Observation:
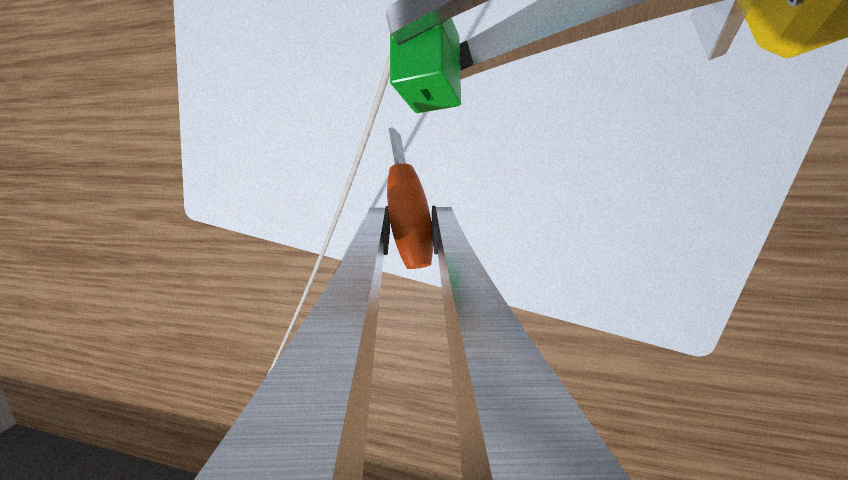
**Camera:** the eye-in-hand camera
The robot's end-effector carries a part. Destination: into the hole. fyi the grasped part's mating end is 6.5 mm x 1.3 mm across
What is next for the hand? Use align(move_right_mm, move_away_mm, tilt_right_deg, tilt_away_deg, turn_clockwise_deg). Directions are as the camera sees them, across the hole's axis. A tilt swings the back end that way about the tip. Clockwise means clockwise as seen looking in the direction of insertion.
align(9.9, -3.2, -10, 3, -1)
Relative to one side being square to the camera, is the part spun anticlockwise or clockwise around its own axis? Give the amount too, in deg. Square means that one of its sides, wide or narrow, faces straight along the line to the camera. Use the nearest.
Anticlockwise, 18°
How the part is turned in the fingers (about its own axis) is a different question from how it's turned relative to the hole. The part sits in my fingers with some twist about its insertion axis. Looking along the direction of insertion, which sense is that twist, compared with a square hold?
Counterclockwise
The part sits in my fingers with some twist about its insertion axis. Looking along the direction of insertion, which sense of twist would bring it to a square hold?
Clockwise
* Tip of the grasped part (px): (394, 131)
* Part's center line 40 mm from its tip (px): (418, 262)
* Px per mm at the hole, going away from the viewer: 1.7
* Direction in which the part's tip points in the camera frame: [-0.18, -0.97, 0.19]
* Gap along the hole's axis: 10.0 mm
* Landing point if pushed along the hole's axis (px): (394, 100)
